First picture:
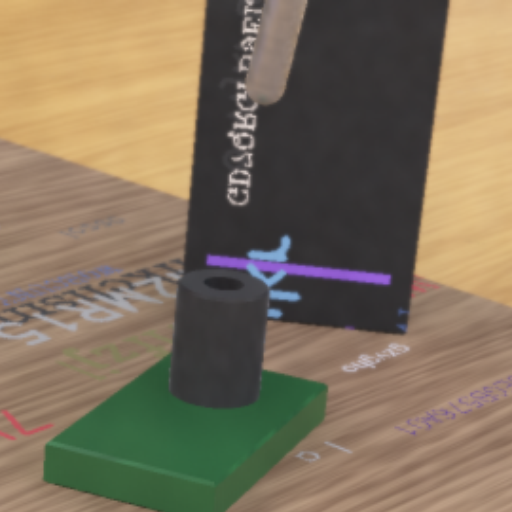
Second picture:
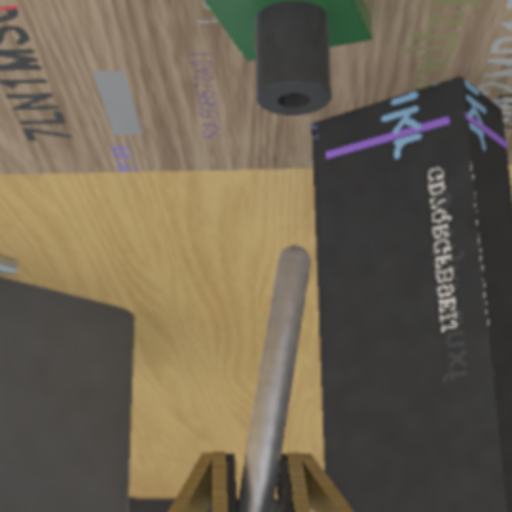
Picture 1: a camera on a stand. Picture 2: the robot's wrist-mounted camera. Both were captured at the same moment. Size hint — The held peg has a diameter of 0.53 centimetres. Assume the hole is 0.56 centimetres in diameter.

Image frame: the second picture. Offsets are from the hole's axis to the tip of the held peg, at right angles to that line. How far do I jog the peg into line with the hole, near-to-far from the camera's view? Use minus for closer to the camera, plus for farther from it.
-4.1 mm
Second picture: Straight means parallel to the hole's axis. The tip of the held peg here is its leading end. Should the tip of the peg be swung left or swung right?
It should be swung left.
